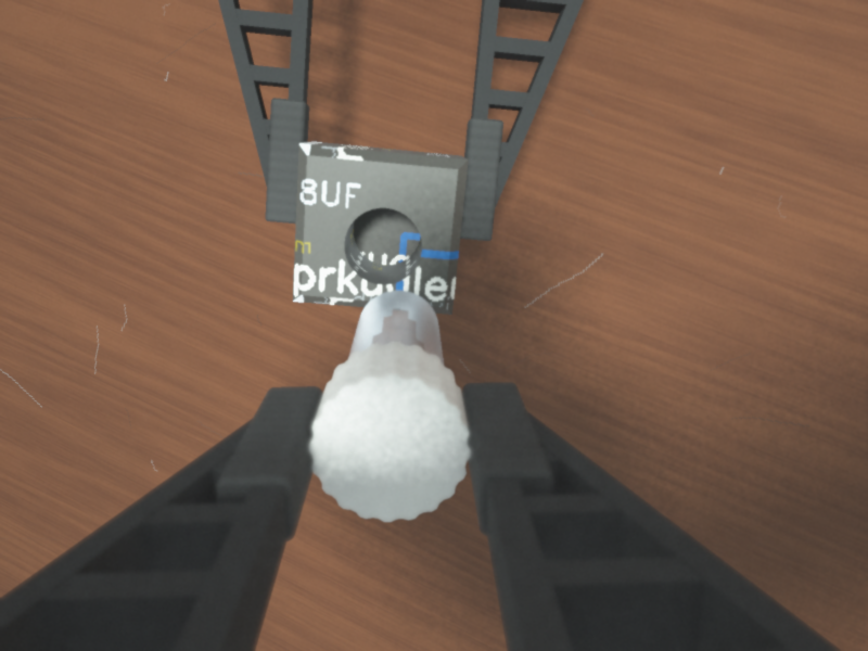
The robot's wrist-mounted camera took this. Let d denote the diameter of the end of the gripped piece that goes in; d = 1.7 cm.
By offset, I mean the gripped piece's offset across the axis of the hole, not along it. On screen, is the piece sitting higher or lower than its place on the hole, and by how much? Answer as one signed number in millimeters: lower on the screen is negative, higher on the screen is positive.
-14 mm
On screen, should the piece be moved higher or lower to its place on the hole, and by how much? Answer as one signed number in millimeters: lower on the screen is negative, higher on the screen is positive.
+14 mm
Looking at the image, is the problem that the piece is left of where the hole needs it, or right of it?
It's right of it.
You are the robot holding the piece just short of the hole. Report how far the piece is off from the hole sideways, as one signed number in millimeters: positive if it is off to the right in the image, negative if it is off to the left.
+4 mm
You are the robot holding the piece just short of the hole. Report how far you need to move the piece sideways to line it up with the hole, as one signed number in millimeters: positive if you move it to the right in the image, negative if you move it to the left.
-4 mm
